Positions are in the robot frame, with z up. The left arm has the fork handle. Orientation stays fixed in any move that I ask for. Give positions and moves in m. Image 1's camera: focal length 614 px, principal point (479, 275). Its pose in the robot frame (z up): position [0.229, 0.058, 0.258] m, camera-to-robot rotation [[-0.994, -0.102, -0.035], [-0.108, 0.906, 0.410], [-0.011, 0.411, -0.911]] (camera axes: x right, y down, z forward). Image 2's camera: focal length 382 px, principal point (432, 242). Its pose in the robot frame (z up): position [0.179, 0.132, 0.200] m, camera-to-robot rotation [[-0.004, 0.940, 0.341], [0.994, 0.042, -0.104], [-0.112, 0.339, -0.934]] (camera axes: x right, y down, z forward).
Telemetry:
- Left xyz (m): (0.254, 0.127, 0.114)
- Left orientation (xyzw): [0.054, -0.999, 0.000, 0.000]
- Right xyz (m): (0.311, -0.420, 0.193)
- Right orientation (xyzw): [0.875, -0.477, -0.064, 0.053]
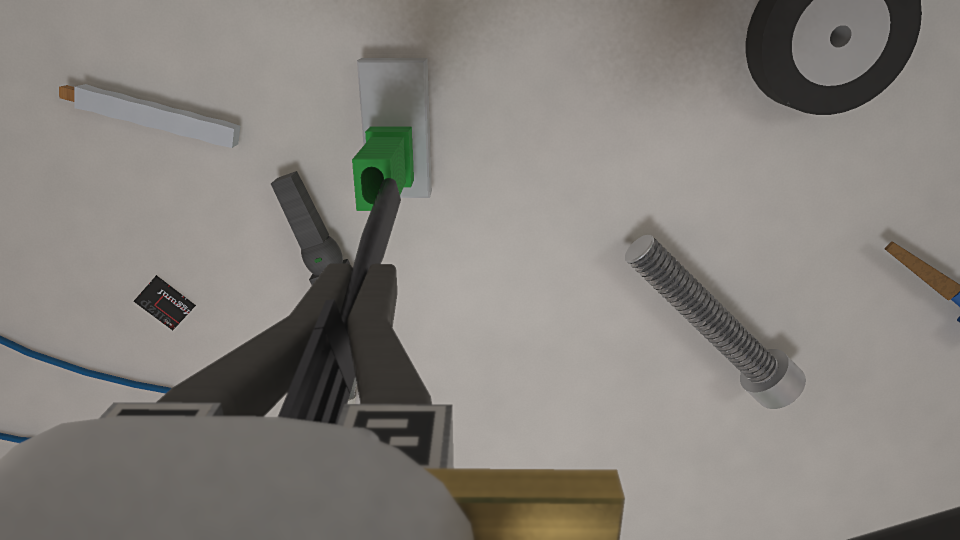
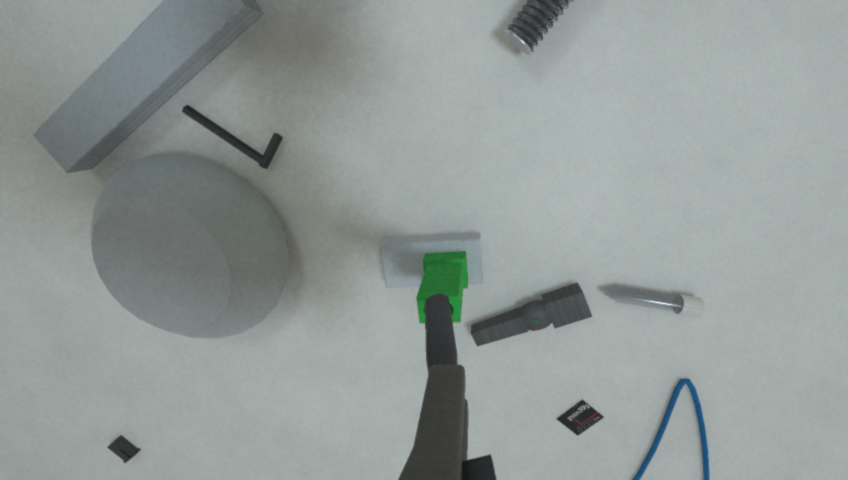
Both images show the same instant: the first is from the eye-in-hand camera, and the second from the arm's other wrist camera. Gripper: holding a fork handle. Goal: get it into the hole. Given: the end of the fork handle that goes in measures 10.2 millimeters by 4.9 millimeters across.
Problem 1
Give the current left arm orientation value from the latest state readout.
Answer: [0.054, -0.999, 0.000, 0.000]

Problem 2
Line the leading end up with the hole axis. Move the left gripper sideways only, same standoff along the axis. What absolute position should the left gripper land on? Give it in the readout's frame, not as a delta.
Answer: (0.261, 0.128, 0.114)

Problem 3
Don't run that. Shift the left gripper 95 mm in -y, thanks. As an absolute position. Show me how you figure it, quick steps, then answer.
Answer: Now at (0.254, 0.127, 0.114)
Move by (0.000, -0.095, 0.000)
x: 0.254 + 0.000 = 0.254
y: 0.127 - 0.095 = 0.032
z: 0.114 + 0.000 = 0.114
Final answer: (0.254, 0.032, 0.114)
